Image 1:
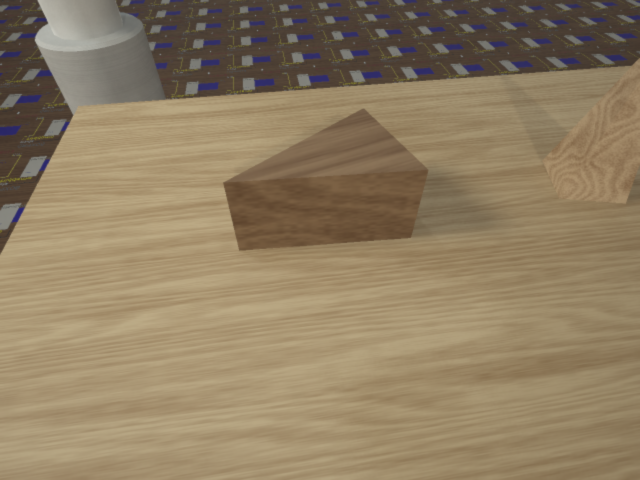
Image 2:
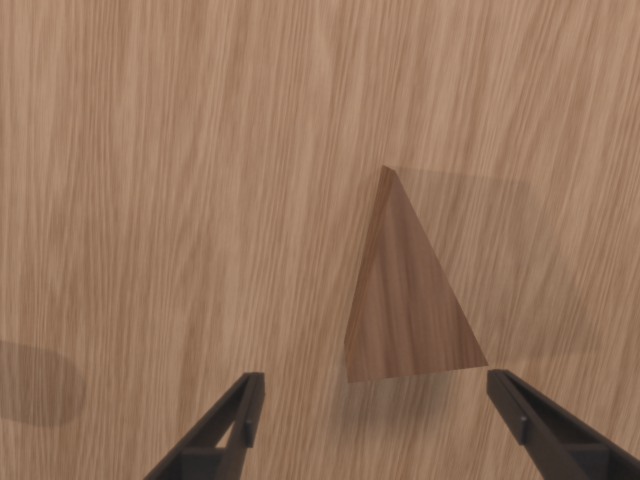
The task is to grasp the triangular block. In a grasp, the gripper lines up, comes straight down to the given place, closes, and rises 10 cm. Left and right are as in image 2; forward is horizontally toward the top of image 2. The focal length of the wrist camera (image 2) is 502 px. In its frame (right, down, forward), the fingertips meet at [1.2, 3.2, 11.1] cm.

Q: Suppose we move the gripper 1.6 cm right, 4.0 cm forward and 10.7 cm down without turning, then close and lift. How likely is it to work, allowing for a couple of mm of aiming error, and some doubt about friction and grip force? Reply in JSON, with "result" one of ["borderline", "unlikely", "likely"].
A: {"result": "likely"}
